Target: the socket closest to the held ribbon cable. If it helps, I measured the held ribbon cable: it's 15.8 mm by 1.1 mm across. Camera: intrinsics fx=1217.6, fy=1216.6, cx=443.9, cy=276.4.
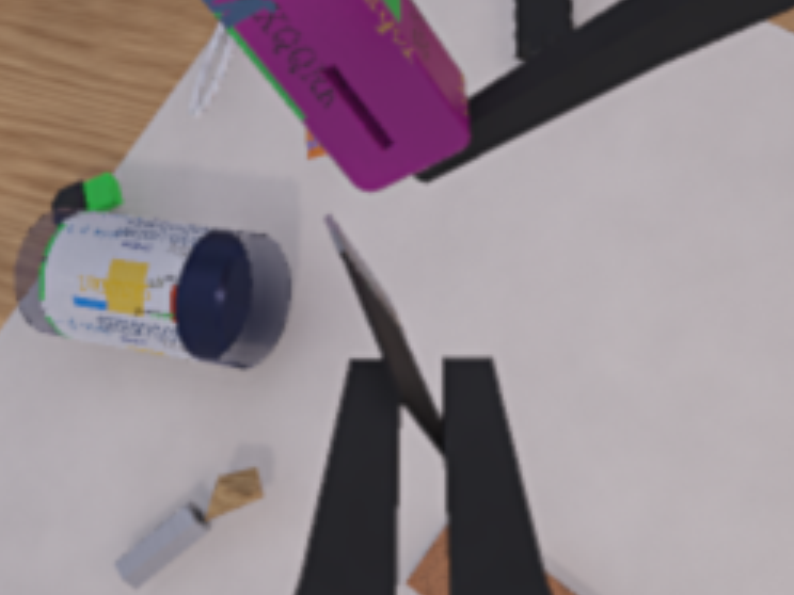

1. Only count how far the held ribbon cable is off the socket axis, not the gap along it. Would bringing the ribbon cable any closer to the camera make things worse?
No
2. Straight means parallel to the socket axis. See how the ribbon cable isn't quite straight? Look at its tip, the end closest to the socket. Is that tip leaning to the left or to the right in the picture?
Left
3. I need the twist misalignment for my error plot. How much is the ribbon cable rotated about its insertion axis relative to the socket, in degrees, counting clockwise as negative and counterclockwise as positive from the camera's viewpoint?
-4°
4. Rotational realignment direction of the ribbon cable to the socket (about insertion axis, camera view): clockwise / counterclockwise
counterclockwise
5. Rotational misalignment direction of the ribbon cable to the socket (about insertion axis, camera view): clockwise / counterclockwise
clockwise
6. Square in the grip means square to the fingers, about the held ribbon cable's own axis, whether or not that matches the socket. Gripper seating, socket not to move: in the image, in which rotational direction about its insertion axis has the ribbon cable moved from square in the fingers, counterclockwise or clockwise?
Counterclockwise
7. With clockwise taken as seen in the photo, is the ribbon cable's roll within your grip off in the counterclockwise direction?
Yes
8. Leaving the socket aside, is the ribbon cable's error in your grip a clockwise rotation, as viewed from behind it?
No
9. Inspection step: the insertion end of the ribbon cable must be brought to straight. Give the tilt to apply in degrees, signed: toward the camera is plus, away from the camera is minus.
12°
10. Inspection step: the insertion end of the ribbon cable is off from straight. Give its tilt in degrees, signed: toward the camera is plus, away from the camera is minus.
-12°
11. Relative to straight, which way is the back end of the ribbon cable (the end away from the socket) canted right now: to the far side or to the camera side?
Camera side
